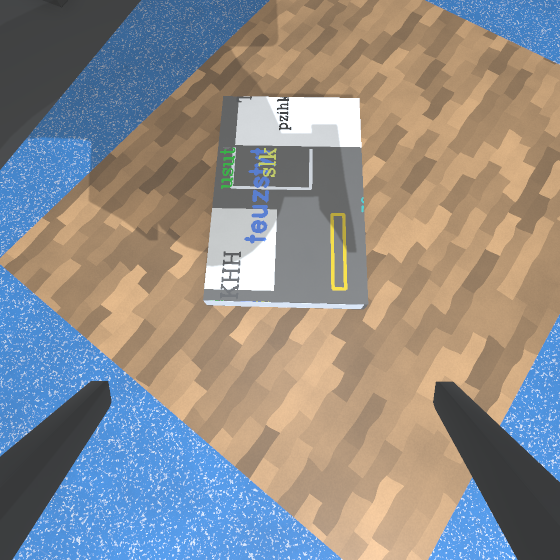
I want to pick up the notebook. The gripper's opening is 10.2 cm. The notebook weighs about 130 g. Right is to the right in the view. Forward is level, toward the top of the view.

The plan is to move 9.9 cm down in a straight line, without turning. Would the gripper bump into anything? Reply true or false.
true
